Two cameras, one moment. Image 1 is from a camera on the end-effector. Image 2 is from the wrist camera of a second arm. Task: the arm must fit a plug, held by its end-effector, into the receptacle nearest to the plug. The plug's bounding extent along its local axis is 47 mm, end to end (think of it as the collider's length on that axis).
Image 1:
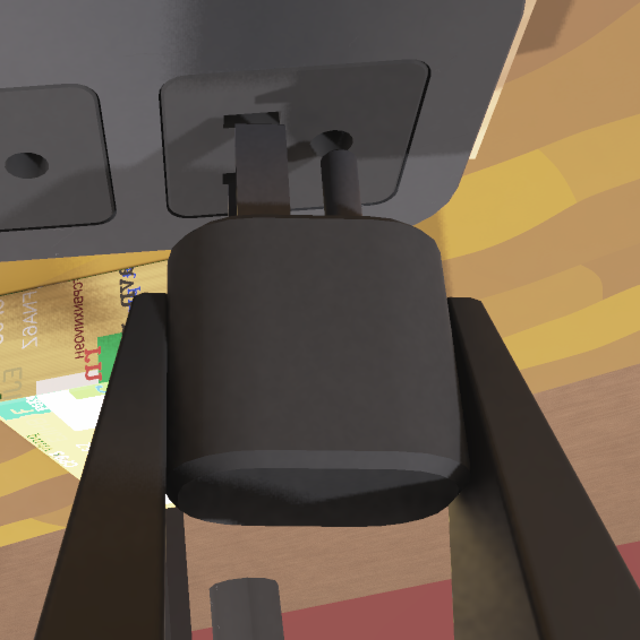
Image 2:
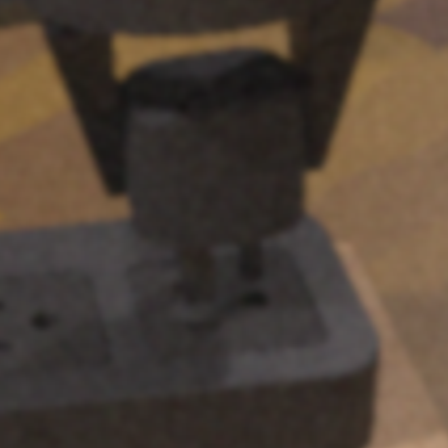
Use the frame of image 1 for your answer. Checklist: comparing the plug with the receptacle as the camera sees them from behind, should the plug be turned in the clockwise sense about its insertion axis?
No

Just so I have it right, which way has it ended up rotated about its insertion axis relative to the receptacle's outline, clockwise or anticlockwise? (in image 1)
Clockwise

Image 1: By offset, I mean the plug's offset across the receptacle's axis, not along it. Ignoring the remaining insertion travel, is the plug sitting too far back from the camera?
No.

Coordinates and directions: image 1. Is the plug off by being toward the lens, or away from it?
Toward the lens, 2.5 mm.

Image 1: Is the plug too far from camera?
No

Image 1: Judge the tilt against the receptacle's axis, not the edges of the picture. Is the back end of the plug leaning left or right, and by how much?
Left, 4°
